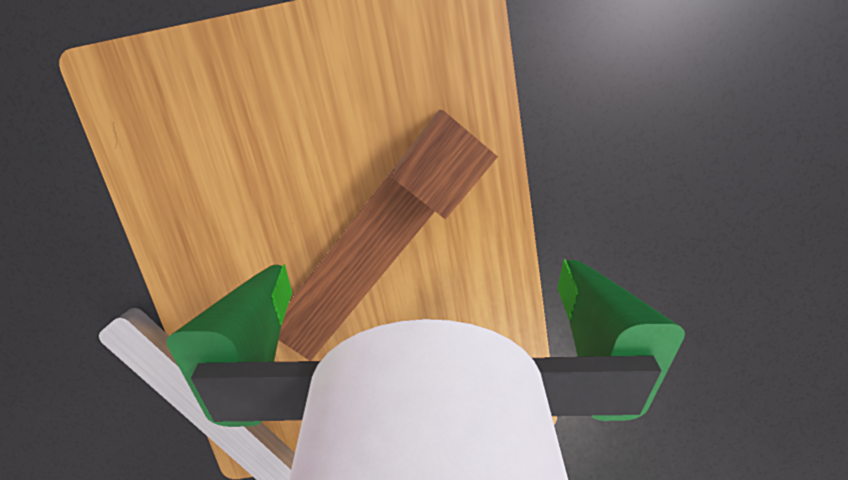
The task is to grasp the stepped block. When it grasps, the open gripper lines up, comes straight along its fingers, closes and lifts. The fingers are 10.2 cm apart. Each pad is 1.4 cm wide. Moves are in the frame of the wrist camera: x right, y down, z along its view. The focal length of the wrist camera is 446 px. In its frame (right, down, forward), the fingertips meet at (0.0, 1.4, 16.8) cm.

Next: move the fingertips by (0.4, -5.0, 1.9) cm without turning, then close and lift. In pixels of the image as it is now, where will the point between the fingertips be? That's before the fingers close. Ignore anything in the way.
(434, 153)

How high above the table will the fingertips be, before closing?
3.6 cm

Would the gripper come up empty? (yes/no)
no
